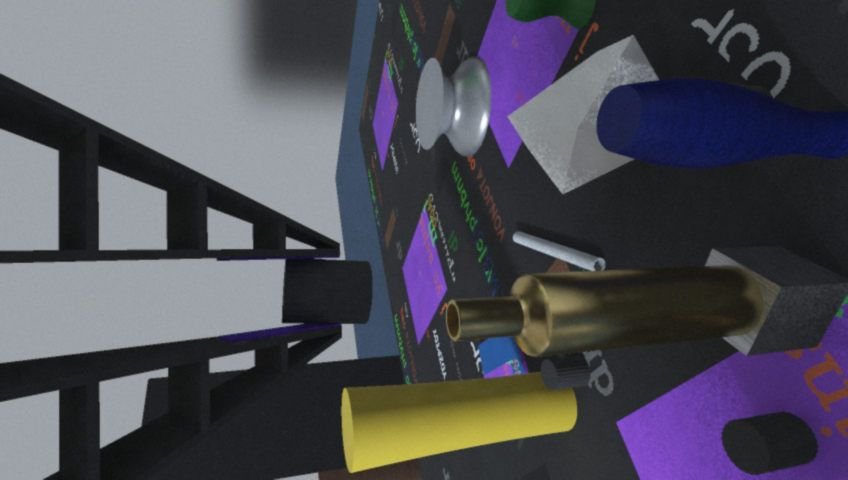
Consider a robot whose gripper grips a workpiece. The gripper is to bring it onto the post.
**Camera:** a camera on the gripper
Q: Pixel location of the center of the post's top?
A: (452, 320)
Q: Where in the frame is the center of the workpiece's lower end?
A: (366, 292)
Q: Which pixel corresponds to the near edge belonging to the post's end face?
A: (460, 320)
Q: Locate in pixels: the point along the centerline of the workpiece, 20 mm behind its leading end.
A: (297, 290)
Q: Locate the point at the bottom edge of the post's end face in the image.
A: (454, 341)
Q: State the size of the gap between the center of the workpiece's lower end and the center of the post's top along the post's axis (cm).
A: 2.16 cm
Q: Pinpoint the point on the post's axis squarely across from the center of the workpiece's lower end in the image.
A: (377, 325)
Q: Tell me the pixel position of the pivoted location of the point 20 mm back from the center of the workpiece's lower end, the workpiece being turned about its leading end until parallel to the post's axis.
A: (297, 295)
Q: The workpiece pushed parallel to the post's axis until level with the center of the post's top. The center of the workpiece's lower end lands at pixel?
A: (434, 288)
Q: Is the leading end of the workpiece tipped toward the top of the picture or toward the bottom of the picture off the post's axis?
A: down
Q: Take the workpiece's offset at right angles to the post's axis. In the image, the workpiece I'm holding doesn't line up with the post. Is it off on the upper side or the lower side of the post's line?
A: upper
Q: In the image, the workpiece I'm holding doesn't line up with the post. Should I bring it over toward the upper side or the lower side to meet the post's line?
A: lower
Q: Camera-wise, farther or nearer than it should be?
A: Farther
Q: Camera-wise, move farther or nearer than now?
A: Nearer
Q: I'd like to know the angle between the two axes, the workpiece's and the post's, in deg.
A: 4°
